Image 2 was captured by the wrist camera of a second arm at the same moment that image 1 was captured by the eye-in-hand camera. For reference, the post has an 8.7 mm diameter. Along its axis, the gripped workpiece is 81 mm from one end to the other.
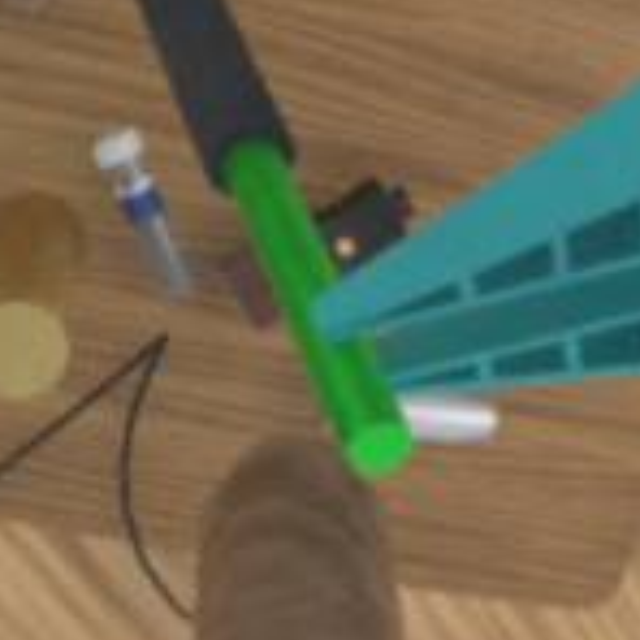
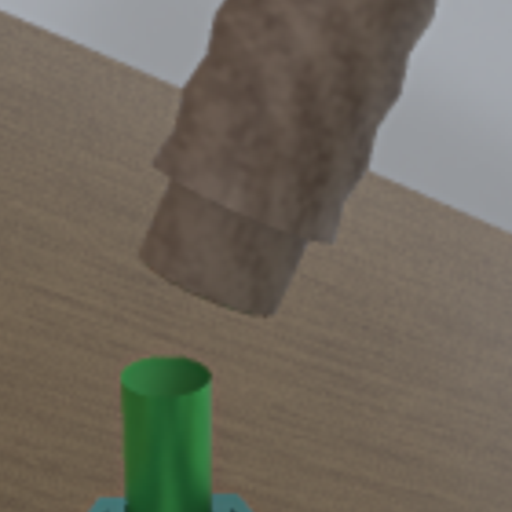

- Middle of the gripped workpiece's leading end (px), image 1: (294,493)
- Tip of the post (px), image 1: (378,449)
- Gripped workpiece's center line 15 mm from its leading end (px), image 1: (296,566)
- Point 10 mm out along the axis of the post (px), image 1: (407,513)
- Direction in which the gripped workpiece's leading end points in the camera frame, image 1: [-0.01, -0.37, 0.93]
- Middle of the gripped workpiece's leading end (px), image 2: (206,284)
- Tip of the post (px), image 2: (165,375)
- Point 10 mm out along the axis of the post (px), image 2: (163,279)
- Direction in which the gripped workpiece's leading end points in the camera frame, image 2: [-0.39, 0.92, 0.08]
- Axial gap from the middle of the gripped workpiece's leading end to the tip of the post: 4.8 mm
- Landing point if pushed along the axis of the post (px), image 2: (206,326)
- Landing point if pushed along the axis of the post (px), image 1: (282,462)
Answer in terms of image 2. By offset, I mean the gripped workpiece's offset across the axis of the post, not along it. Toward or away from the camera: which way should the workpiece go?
Toward the camera
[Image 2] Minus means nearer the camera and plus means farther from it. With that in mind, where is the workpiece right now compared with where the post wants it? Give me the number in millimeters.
+11.2 mm
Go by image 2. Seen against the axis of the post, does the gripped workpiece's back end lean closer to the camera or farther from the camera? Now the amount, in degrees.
10.3 deg farther
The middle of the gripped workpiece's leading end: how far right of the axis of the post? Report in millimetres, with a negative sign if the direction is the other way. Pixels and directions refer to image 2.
4.1
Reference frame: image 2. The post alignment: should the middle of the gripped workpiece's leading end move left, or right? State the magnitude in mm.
4.1 mm left
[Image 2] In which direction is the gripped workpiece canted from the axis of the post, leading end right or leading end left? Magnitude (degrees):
24.2 deg left
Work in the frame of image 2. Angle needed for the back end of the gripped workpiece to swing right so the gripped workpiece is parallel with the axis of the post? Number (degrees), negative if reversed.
-24.2
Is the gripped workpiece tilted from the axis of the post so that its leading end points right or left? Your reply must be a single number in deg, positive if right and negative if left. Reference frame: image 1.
8.4
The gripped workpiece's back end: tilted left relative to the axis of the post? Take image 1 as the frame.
Yes
